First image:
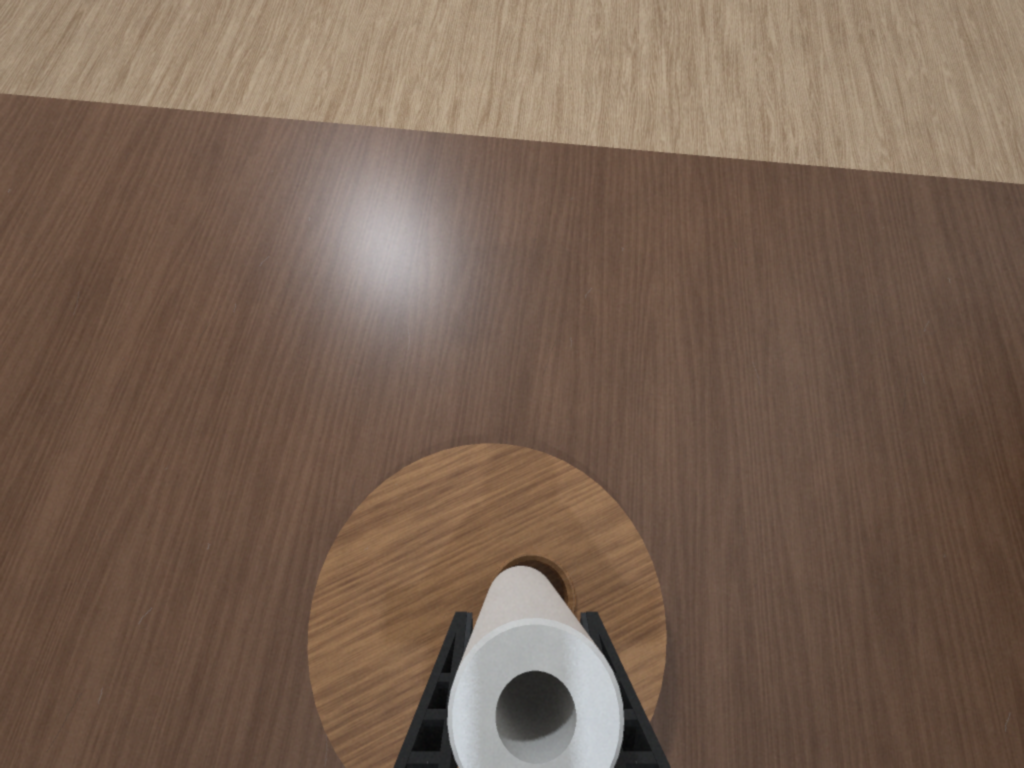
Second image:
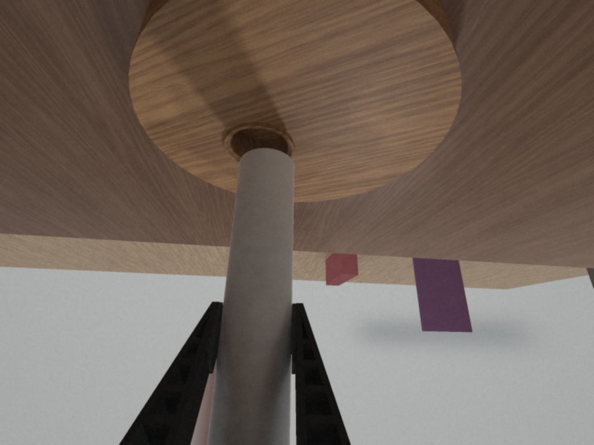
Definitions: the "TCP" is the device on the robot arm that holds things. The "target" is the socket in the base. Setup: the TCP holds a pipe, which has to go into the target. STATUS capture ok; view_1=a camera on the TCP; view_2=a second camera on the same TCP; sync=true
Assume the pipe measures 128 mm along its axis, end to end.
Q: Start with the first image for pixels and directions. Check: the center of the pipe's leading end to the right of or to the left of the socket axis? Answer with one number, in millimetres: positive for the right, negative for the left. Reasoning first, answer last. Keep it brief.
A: Tip at [521, 602], socket at [532, 598]
Gap along the axis ≈ 10.4 mm
Pushed straight in, it lands at [520, 601]
Its miss has a component of 11.4 px to the left
Scale that way ≈ 2.35 px/mm
Offset = 11.4 / 2.35 = 4.9 mm
Final answer: -4.9
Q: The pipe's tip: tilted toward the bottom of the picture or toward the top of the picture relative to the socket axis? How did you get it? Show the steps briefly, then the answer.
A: Tip at [521, 602]
50 mm back along its center line: [524, 625]
If it were straight, that would be at [525, 613]
The difference has a component of 12.5 px toward the bottom of the picture
At about 3.55 px/mm, that's 12.5 / 3.55 = 3.5 mm
Its rear end leans asin(3.5 / 50) = 4° that way, so its tip points toward the top of the picture
Final answer: Up
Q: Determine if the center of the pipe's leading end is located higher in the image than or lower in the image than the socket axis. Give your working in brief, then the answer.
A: Tip at [521, 602], socket at [532, 598]
Gap along the axis ≈ 10.4 mm
Pushed straight in, it lands at [520, 601]
Its miss has a component of 2.6 px toward the bottom of the picture
Scale that way ≈ 2.56 px/mm
Offset = 2.6 / 2.56 = 1.0 mm
Final answer: Lower
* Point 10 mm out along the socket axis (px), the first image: [533, 600]
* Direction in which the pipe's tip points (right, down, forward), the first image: [0.00, 0.28, 0.96]
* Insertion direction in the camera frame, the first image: [-0.01, 0.35, 0.94]
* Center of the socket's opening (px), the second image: [259, 150]
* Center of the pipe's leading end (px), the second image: [267, 166]
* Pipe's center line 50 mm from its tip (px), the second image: [261, 257]
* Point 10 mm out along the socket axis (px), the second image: [258, 166]
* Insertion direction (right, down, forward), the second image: [0.02, -0.93, 0.37]
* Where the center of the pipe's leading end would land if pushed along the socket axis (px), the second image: [268, 149]
